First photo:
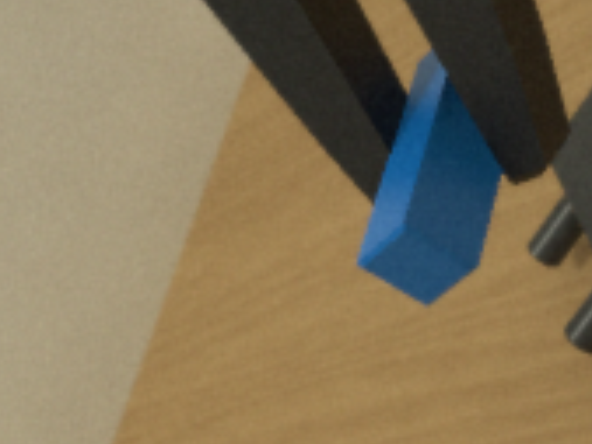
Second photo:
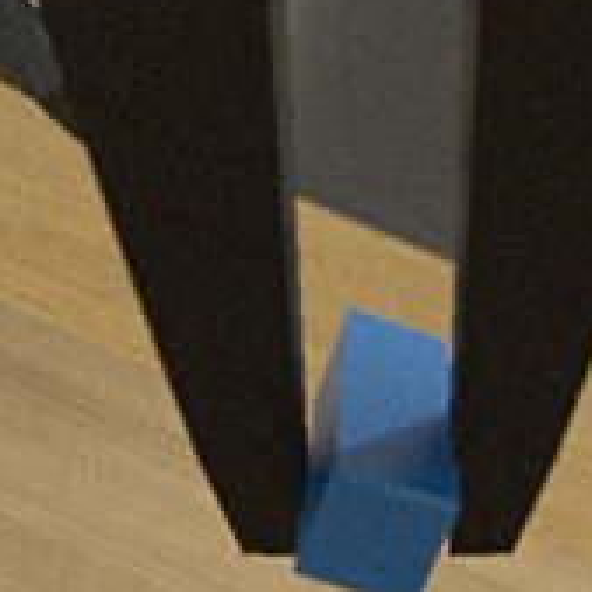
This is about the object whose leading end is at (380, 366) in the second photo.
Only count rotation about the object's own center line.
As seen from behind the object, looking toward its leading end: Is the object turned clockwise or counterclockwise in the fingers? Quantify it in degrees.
20° clockwise
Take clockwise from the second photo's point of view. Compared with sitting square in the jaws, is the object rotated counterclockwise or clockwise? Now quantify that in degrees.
20° clockwise
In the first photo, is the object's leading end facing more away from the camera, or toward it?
toward
